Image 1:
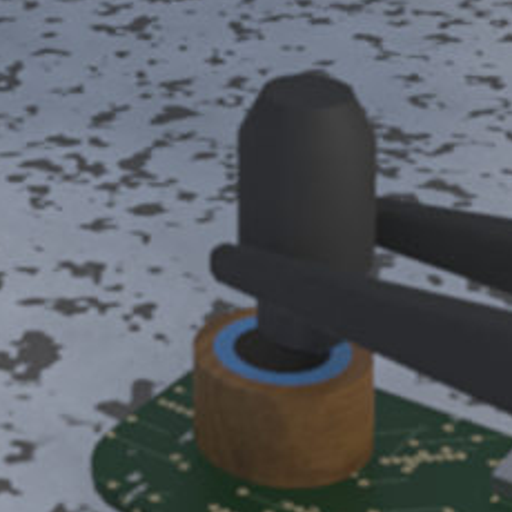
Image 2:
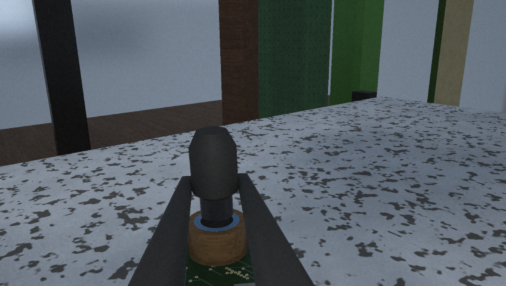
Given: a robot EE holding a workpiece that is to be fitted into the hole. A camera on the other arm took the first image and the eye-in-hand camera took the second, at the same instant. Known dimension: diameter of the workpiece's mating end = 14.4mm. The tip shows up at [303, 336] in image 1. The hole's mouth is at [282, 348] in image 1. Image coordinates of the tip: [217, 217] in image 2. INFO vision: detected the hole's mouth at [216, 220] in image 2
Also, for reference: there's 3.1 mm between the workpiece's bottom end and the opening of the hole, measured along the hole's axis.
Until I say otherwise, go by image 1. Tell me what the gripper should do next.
Tilt the workpiece's top 2 degrees farther from the camera, pivoting on its tip. Shift the workpiece 3.3 mm left and 1.5 mm farther from the camera. Then push it straight in.
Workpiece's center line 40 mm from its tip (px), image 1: [307, 94]
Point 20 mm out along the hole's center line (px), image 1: [281, 229]
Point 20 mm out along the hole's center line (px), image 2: [215, 179]
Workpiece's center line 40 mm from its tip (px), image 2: [211, 131]
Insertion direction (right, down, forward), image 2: [0.01, 0.96, 0.28]
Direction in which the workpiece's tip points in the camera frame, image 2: [0.03, 0.95, 0.31]
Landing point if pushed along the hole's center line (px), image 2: [217, 223]
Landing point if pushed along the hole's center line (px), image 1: [303, 355]

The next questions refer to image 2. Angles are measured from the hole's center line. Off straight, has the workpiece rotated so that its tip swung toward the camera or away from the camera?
Away from the camera

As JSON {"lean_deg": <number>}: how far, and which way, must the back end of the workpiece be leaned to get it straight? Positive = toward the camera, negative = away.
{"lean_deg": -2}
